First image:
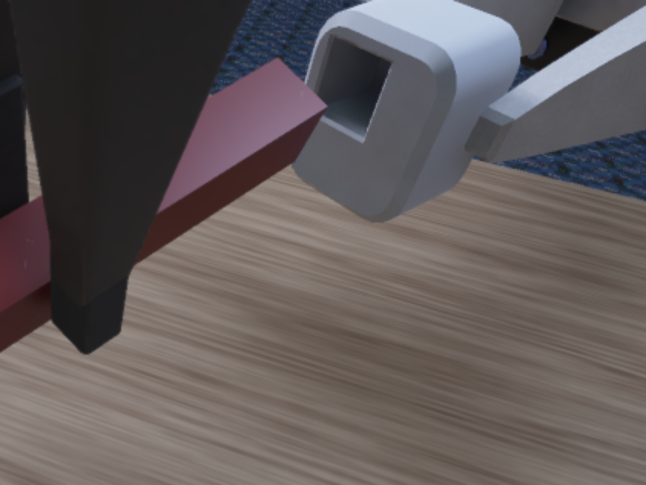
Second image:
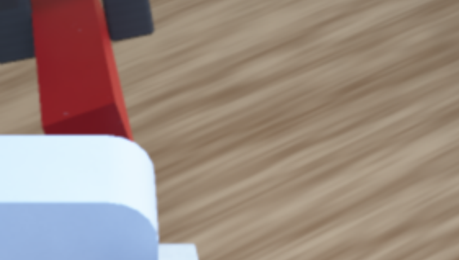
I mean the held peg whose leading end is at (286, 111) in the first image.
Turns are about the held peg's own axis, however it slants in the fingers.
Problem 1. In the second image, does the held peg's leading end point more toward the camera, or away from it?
toward

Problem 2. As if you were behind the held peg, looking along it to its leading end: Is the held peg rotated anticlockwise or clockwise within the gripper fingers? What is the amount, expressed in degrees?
clockwise, 8°

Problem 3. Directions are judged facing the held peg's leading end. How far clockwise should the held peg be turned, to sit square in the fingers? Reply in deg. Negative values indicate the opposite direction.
8

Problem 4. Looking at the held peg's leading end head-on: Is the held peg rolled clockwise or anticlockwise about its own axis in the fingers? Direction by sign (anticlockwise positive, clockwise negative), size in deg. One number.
8
